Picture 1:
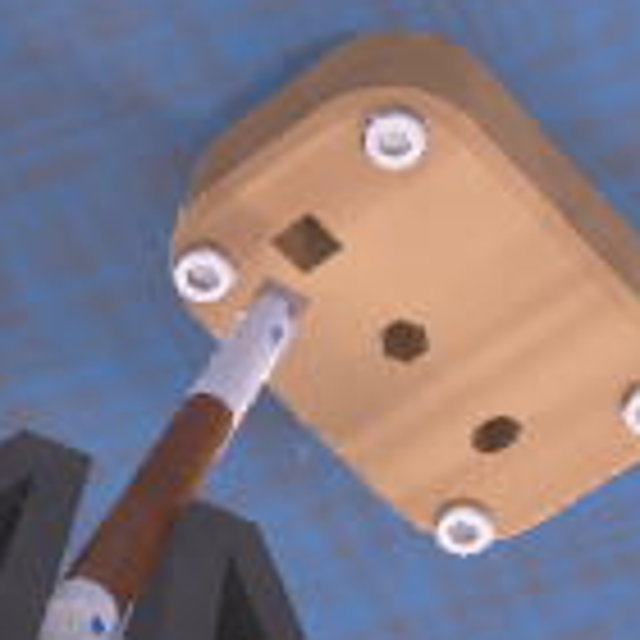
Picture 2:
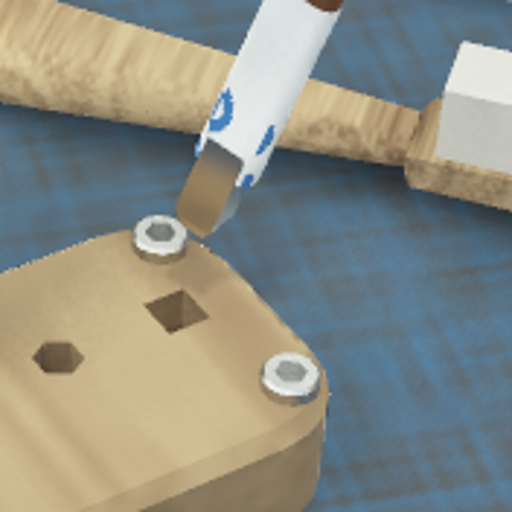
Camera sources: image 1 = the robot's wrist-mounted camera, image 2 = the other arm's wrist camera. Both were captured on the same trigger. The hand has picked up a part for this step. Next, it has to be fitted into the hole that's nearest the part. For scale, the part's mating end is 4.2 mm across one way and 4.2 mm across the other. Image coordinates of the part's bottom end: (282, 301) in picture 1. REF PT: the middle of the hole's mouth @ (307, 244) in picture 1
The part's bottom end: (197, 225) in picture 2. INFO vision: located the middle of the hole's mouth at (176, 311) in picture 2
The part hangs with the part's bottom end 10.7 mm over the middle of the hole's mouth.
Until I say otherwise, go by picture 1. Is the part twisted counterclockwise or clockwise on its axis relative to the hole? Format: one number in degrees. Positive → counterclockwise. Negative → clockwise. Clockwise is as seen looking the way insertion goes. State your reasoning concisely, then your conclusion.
Across its leading end, its midline runs from (269, 294) to (295, 308)
Matched to the hole, that would run from (273, 290) to (291, 312)
So it's rolled about 24° counterclockwise
Answer: 24
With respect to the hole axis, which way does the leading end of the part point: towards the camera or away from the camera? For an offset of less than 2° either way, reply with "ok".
Away
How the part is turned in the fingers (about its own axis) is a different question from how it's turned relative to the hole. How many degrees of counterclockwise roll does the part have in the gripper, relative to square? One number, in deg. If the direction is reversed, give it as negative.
-1
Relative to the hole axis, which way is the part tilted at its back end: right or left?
Left
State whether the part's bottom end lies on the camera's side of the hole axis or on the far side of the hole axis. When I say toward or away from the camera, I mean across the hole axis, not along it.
Camera's side
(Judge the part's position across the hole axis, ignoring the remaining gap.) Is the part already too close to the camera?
Yes
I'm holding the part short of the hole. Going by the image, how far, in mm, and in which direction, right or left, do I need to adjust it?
0.8 mm, right
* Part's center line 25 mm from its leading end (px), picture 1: (210, 414)
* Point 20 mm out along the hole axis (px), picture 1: (272, 382)
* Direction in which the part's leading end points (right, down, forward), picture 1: [0.07, -0.13, 0.99]
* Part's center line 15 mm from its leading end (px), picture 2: (253, 106)
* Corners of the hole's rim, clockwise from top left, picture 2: (142, 304), (183, 288), (210, 317), (169, 334)
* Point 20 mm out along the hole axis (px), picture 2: (189, 151)
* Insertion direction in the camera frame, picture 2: [-0.02, 0.78, 0.62]
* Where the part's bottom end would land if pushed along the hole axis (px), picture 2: (190, 309)
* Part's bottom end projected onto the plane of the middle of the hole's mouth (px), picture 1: (300, 231)
